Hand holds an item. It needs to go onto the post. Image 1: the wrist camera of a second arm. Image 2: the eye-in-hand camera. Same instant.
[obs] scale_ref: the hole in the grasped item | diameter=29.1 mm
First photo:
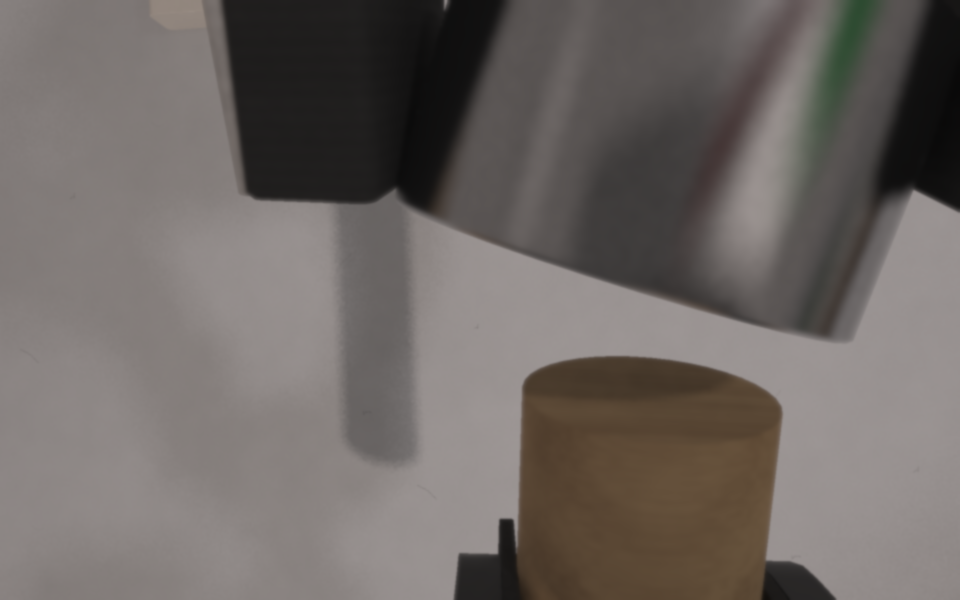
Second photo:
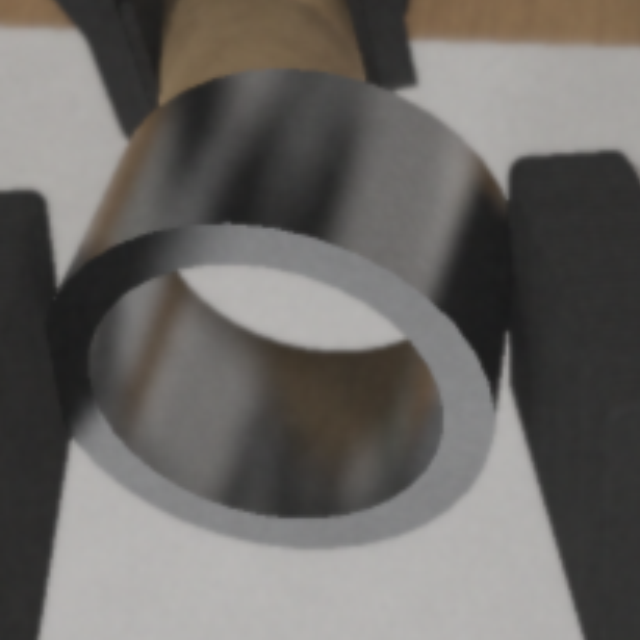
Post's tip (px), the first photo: (647, 392)
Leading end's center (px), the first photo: (611, 263)
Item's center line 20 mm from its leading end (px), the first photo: (692, 18)
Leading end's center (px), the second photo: (313, 234)
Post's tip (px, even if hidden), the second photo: (268, 170)
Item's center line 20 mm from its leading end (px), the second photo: (264, 398)
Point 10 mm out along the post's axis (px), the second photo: (272, 231)
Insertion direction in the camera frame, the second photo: [-0.10, -0.52, 0.85]
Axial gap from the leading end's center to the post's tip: 11 mm
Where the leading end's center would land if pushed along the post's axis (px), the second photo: (306, 168)
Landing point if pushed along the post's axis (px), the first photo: (604, 388)

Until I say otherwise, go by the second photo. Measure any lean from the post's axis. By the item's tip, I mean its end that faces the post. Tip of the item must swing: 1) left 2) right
1

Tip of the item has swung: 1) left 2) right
2

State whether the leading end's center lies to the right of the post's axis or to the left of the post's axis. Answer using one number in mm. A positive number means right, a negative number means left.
4

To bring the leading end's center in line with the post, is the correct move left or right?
Left

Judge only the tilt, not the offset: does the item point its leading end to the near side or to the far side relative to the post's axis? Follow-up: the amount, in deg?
Near side, 5°

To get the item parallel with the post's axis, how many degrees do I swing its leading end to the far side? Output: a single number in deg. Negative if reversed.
5
